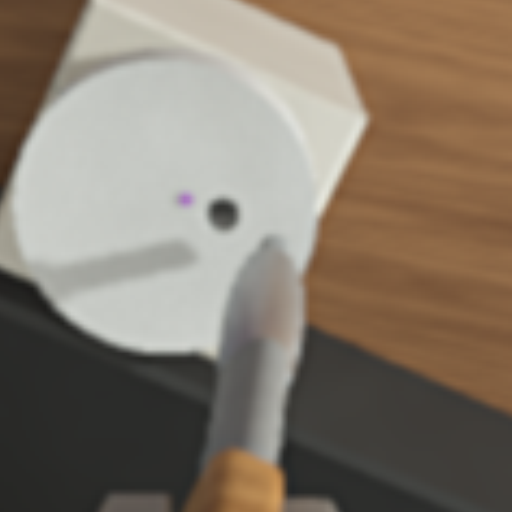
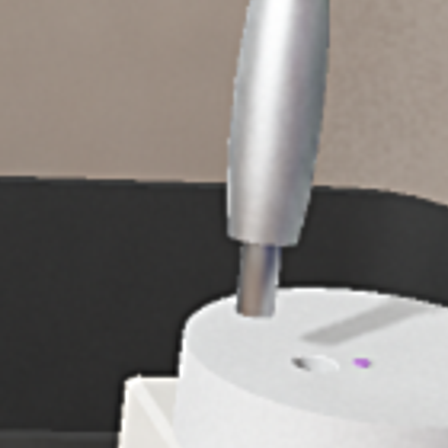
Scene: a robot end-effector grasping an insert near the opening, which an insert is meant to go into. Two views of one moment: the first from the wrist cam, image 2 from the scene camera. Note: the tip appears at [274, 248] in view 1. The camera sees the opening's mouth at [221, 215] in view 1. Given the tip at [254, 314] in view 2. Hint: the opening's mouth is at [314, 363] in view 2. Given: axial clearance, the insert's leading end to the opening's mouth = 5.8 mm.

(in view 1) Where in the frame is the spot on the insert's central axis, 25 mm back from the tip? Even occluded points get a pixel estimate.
[261, 330]
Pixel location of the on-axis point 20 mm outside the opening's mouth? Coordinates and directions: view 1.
[219, 257]
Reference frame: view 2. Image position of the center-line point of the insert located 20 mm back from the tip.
[275, 135]
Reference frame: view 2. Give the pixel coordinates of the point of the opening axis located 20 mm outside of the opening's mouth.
[337, 193]
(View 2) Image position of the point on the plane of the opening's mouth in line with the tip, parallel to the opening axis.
[248, 363]
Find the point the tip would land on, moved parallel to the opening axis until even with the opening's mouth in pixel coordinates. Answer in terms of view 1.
[273, 236]
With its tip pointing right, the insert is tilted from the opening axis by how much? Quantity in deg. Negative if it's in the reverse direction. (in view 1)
+5
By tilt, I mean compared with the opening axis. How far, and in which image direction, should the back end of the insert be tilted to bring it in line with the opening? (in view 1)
5° to the right
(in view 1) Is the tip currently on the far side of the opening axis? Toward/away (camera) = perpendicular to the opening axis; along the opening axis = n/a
yes
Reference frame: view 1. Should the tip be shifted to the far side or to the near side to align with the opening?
near side
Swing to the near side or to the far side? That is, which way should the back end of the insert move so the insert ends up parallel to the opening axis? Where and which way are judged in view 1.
near side
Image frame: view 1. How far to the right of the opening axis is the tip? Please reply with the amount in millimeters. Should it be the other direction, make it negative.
+7.3
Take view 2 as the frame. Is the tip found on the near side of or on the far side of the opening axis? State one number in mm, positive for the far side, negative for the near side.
-2.8
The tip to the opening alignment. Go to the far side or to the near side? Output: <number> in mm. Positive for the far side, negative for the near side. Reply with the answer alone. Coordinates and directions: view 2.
+2.8
